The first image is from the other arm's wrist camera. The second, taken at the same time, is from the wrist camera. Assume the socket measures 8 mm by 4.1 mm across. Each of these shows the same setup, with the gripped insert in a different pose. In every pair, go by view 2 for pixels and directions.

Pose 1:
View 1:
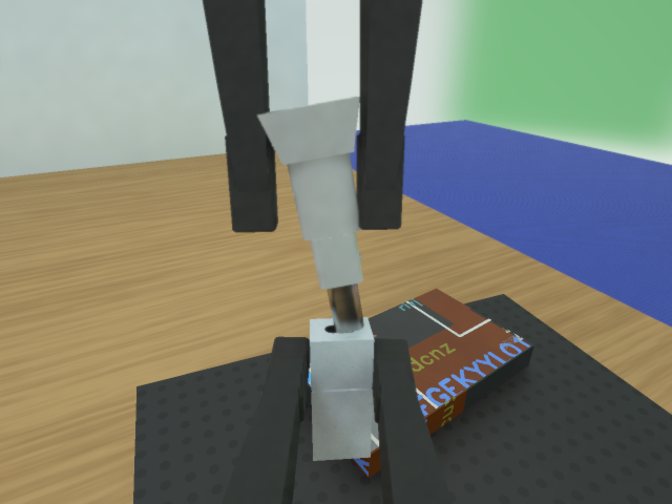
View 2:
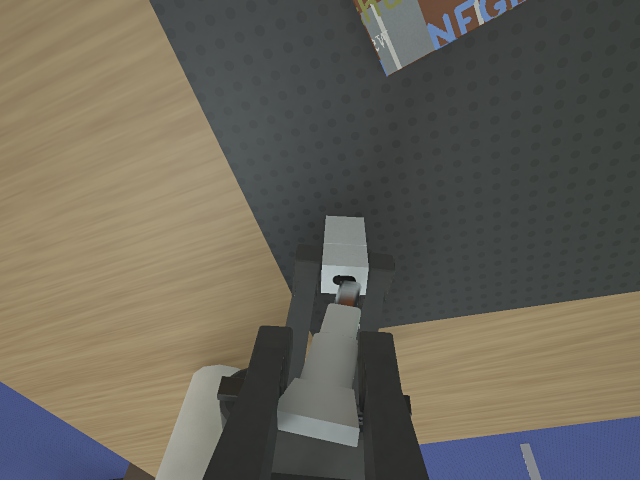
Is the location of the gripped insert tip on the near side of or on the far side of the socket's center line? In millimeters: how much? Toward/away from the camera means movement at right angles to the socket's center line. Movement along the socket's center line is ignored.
Far side, 1.4 mm
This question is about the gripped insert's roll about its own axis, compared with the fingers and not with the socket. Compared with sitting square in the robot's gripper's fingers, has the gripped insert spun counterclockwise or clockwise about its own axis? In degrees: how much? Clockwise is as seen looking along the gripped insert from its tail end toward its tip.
0°
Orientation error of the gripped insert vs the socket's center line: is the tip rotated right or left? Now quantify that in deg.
Right, 10°
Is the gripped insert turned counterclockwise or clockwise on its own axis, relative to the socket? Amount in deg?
0°
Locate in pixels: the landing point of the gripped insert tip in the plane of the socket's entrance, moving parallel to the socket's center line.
(350, 283)

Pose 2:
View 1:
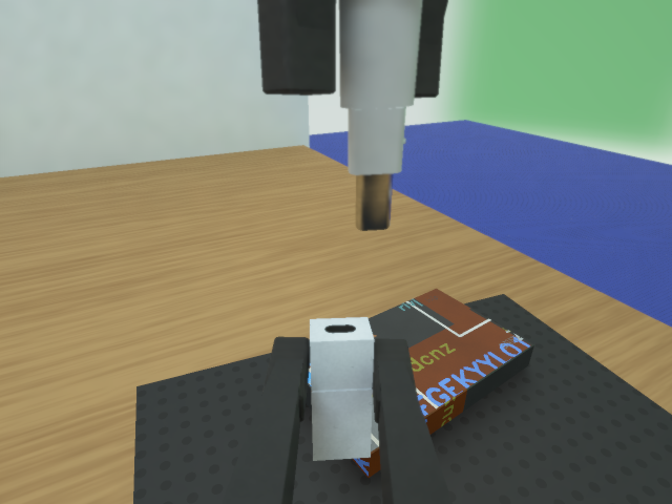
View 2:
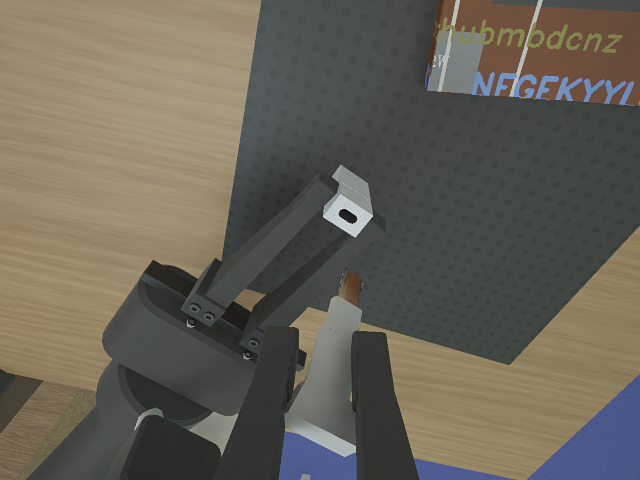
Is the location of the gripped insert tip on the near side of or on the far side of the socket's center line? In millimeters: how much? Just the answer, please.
Far side, 9.4 mm
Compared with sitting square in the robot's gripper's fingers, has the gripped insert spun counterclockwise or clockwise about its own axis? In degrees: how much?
Clockwise, 30°
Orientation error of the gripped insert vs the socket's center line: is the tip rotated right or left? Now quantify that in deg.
Right, 11°
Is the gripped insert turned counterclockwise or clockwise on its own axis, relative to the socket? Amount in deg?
Counterclockwise, 1°
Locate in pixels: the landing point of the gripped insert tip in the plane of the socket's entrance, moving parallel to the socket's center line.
(351, 237)

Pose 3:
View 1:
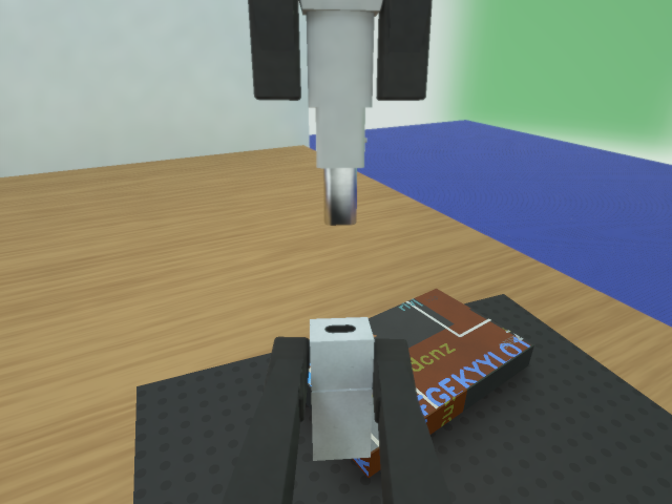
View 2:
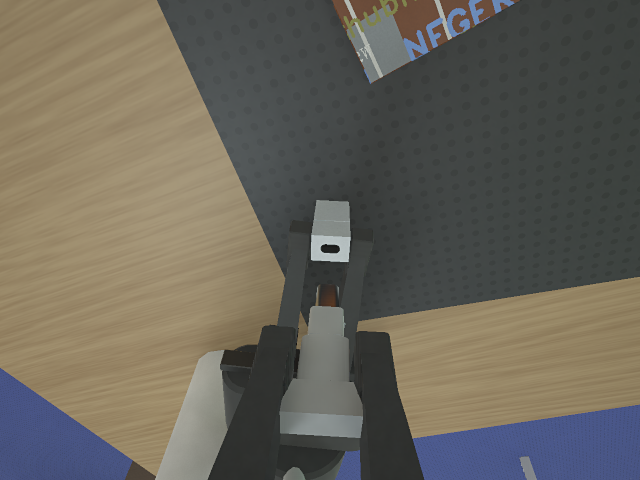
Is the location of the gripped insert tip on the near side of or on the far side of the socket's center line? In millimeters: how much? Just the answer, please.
0.0 mm
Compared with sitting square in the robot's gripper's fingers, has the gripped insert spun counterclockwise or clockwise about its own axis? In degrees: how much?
0°
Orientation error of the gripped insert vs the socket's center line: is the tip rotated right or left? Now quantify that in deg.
0°
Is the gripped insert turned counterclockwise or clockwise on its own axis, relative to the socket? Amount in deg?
0°
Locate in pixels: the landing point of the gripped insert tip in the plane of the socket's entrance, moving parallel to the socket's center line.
(330, 248)

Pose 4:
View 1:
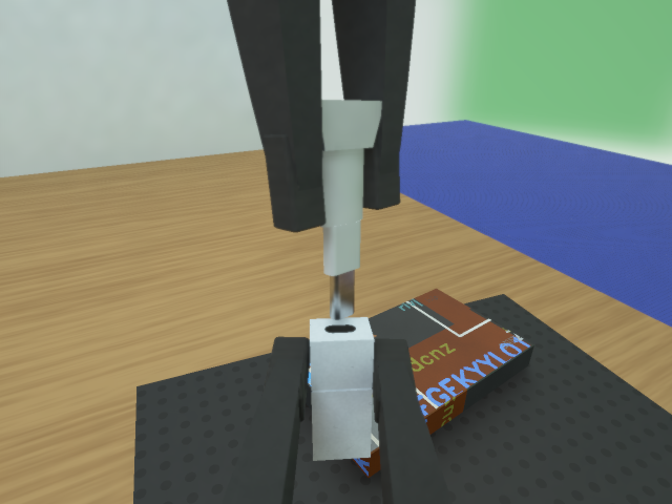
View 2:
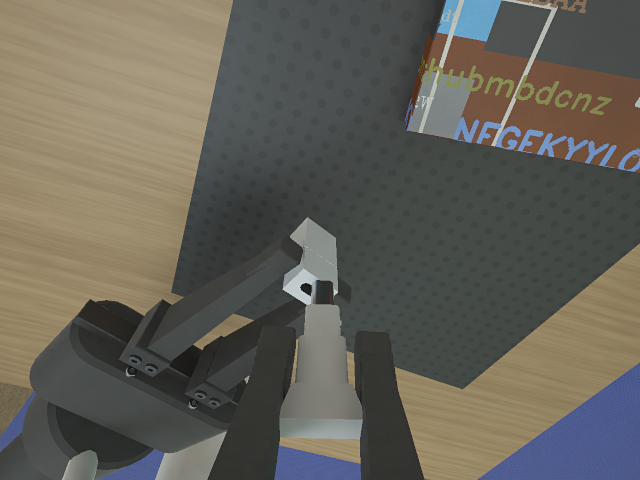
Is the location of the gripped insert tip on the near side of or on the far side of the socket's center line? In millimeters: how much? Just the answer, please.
Near side, 3.7 mm
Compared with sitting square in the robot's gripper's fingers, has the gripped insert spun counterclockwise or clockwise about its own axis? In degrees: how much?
0°
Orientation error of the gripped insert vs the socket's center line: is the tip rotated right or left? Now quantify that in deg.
0°
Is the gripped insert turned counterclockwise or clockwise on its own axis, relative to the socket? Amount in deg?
Counterclockwise, 38°
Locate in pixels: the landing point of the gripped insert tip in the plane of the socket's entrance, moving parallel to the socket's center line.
(322, 282)

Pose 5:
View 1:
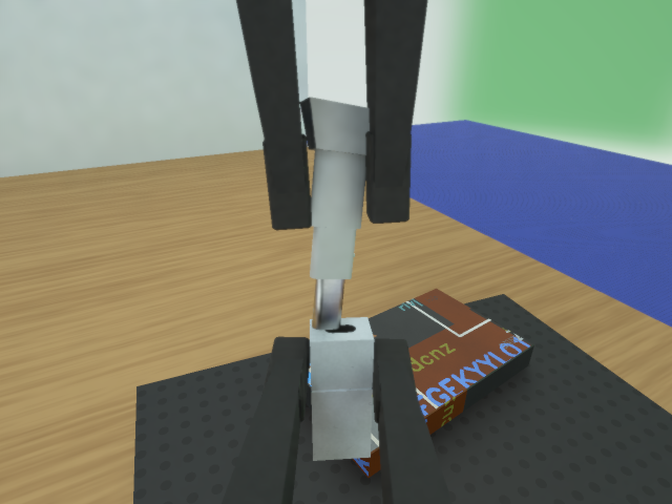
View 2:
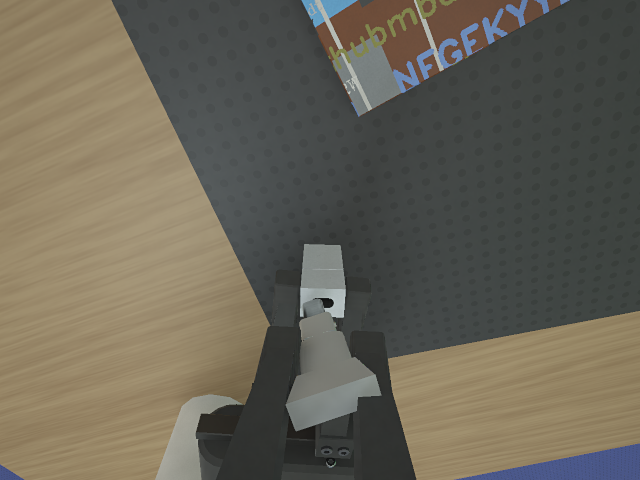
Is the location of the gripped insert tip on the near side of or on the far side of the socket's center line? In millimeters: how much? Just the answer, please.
Far side, 0.3 mm
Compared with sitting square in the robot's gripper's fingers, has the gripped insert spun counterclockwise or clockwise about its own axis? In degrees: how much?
Counterclockwise, 19°
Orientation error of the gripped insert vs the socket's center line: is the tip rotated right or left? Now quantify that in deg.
Left, 6°
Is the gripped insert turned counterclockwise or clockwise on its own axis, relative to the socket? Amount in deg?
Counterclockwise, 18°
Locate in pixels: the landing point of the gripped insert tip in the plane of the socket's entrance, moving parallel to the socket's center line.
(312, 303)
